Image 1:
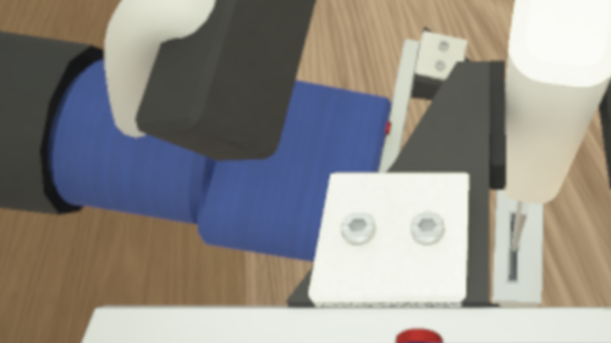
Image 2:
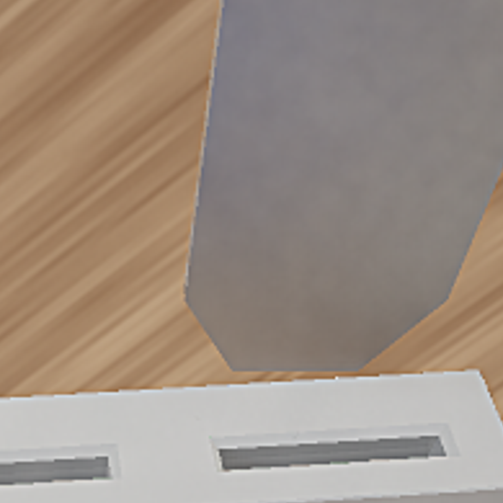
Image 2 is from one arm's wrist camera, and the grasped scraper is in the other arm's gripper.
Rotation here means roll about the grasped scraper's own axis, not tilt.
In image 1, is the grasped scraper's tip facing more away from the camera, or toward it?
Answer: Away
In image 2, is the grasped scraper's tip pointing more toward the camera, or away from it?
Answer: Away
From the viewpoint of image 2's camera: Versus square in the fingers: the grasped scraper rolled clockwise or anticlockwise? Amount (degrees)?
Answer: 8° clockwise
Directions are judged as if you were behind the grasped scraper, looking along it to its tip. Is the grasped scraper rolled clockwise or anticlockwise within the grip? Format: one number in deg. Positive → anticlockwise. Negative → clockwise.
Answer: -8
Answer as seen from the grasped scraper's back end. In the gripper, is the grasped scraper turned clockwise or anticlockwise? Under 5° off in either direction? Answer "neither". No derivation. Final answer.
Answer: Clockwise
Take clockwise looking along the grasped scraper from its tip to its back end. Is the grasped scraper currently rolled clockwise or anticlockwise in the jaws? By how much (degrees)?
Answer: 8° anticlockwise
